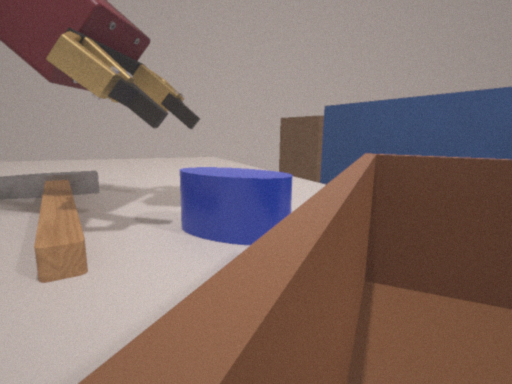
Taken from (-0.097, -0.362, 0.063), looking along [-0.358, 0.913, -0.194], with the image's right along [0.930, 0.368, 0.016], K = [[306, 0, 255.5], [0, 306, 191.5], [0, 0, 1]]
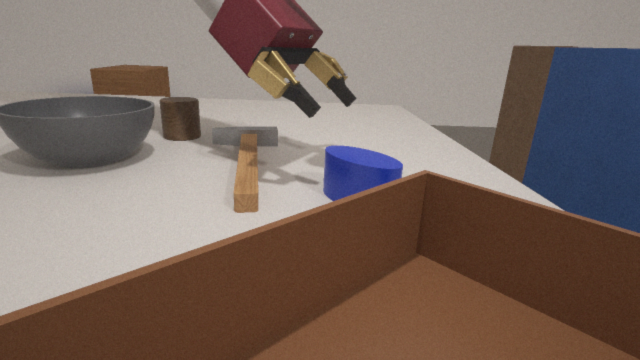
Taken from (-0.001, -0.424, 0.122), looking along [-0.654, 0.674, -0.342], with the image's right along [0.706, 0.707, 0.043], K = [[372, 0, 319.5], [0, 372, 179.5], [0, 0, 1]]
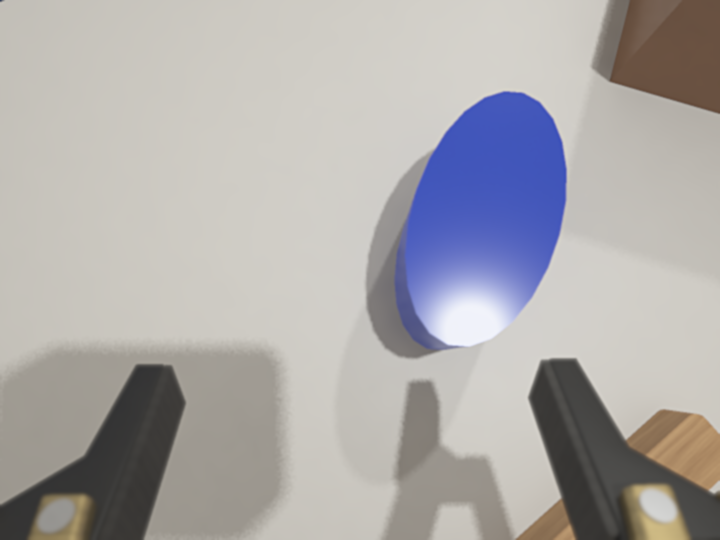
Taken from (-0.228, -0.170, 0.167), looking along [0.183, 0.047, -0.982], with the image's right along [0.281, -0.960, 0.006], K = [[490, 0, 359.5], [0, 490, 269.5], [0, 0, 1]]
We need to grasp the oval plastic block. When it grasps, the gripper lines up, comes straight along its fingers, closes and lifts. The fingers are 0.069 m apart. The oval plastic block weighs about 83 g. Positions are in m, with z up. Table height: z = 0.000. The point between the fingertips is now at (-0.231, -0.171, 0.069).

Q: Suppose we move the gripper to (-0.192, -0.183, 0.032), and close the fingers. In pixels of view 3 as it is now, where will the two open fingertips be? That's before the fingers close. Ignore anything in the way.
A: (315, 254) and (558, 251)

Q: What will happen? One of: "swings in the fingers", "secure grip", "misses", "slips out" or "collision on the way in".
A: secure grip
